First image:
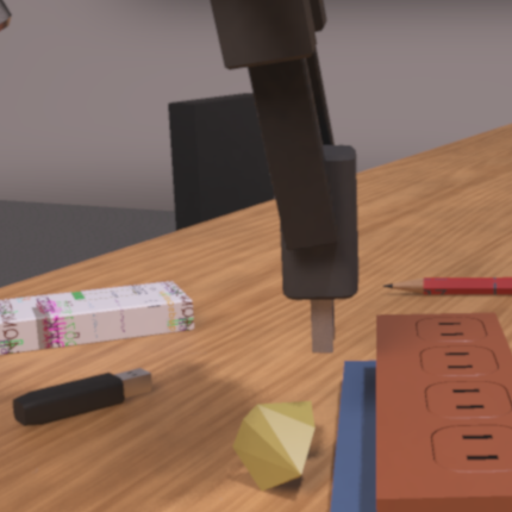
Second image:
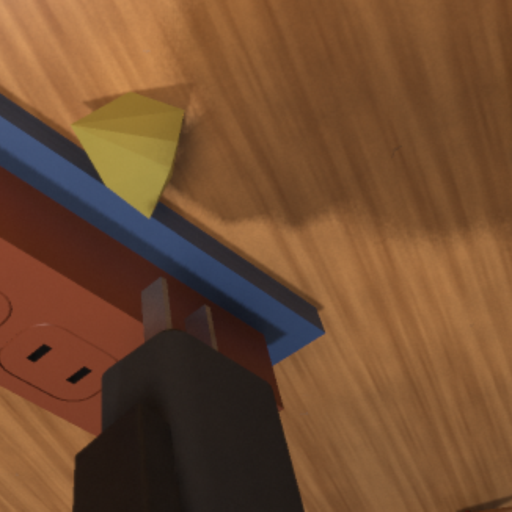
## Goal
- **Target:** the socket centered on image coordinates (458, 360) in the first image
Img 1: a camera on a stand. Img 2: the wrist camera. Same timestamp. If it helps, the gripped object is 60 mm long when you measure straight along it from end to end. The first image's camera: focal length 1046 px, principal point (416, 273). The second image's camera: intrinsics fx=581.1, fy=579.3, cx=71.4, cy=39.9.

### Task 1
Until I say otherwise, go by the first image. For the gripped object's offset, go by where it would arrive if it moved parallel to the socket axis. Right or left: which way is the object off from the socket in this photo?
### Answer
It's off to the left.
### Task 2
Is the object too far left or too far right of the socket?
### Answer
left
